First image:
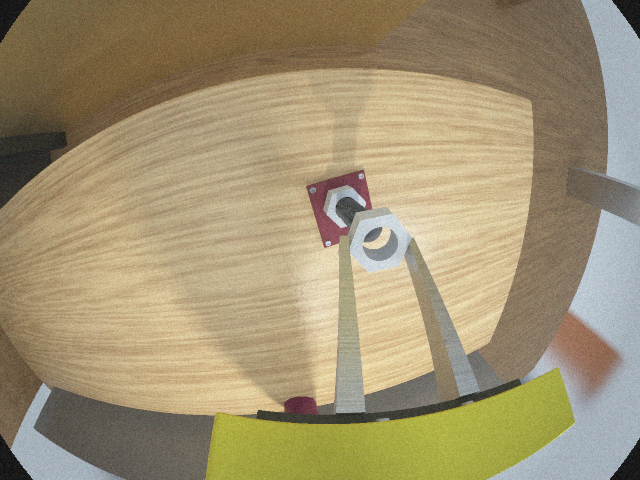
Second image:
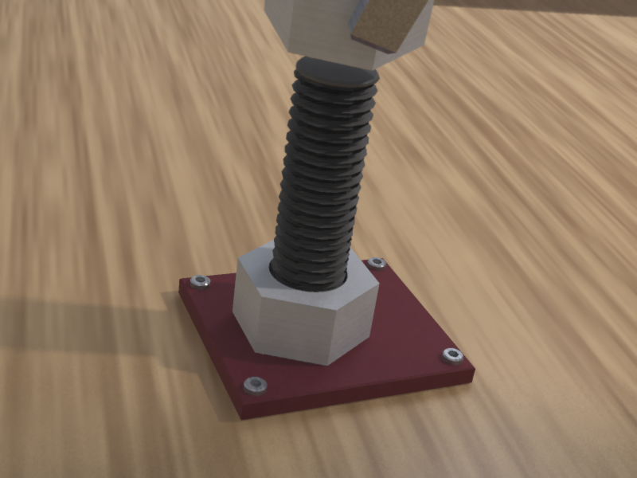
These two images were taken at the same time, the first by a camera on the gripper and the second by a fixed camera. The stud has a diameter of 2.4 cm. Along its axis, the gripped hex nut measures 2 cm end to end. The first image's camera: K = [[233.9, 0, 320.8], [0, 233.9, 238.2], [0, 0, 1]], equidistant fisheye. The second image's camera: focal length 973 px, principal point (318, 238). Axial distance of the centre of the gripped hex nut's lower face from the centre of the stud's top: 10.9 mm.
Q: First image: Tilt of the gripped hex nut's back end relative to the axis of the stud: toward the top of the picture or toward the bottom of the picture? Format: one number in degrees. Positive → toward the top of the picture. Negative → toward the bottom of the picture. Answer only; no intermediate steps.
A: 1
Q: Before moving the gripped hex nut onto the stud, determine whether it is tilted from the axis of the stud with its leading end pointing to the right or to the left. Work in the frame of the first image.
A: Right
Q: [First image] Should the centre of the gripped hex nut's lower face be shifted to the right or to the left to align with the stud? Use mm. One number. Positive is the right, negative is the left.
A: 0
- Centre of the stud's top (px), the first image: (369, 229)
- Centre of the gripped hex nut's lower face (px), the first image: (374, 234)
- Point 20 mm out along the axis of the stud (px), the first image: (379, 238)
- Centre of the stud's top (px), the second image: (337, 67)
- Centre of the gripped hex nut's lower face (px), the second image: (343, 28)
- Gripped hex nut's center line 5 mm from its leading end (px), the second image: (346, 11)
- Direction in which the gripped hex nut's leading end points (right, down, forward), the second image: [-0.13, 0.76, 0.64]
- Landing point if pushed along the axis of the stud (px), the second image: (337, 67)
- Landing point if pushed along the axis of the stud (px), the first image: (369, 229)
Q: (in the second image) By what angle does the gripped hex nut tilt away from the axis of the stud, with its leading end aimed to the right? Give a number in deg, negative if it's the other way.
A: -1
